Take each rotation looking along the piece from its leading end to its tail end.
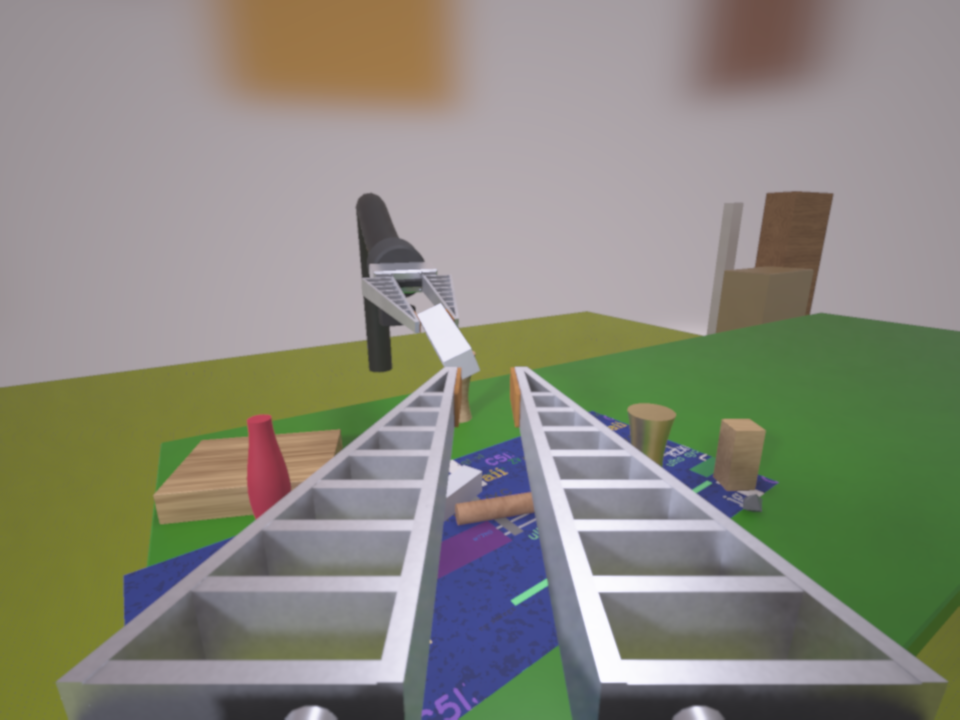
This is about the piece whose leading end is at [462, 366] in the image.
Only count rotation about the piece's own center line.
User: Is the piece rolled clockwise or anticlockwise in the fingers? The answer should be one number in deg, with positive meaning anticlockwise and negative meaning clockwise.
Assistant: +24
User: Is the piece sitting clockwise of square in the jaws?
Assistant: no
